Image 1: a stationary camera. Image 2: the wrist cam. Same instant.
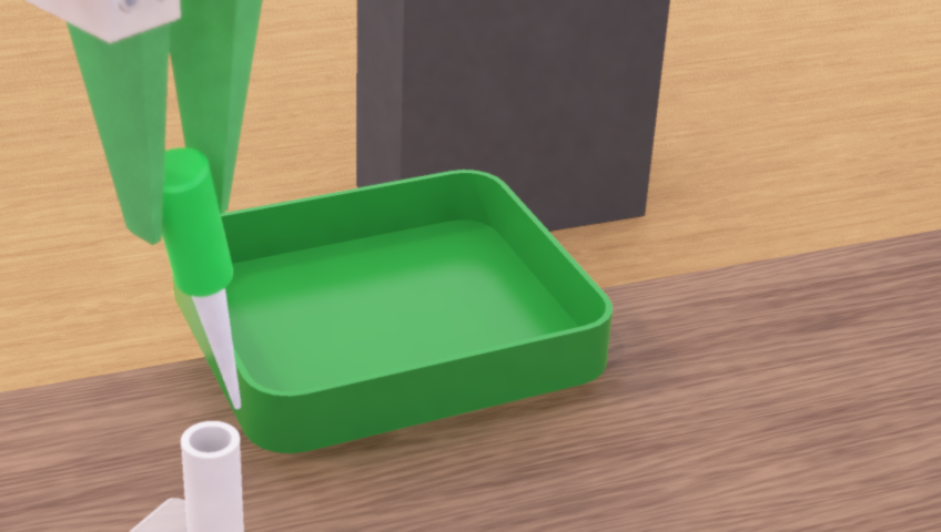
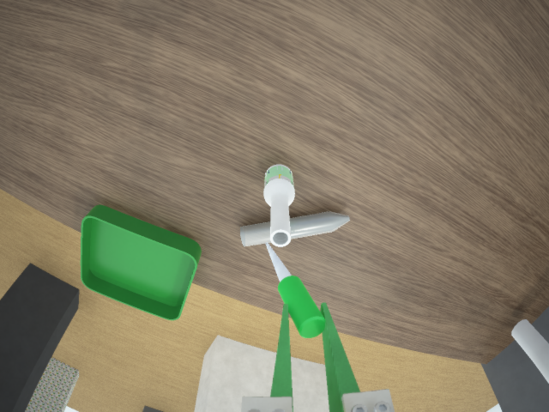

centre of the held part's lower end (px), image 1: [237, 406]
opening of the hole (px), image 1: [210, 439]
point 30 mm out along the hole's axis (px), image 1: [204, 343]
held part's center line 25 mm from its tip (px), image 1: [222, 346]
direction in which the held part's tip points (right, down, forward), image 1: [0.04, 0.65, 0.76]
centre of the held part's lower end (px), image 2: [266, 243]
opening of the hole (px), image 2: [280, 238]
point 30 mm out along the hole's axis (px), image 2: [281, 266]
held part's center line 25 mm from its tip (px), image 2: [276, 261]
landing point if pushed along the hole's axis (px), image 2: [266, 238]
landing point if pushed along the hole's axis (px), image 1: [238, 422]
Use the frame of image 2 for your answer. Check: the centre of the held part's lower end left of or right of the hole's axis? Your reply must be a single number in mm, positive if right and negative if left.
-9.6
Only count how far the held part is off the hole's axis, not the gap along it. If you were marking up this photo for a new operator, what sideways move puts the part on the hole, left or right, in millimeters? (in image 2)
Right, 9.6 mm
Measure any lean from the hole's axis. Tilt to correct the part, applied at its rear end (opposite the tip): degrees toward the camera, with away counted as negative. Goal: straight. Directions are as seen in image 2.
-8°
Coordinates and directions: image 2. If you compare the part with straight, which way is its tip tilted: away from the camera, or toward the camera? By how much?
Away from the camera, 8 degrees
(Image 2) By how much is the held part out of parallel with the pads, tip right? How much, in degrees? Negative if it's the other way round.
-15
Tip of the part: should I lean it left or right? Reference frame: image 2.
Right.
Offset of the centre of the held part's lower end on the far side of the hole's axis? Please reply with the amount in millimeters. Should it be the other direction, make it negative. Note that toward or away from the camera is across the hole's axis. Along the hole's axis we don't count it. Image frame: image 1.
+6.3
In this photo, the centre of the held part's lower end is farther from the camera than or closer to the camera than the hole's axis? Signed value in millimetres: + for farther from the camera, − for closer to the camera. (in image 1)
+6.3
